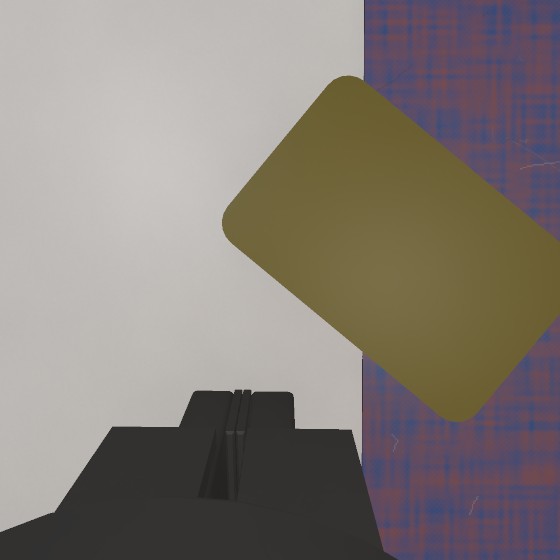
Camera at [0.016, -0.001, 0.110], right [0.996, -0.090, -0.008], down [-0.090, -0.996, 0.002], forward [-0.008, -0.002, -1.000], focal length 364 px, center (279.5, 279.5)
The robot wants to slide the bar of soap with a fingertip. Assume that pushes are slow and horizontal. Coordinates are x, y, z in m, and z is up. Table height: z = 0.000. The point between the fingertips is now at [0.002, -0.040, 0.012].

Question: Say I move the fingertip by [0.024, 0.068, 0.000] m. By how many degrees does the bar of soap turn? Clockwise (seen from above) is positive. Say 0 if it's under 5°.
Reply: 44

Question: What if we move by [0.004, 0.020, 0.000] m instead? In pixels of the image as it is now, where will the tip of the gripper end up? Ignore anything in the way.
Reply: [252, 351]
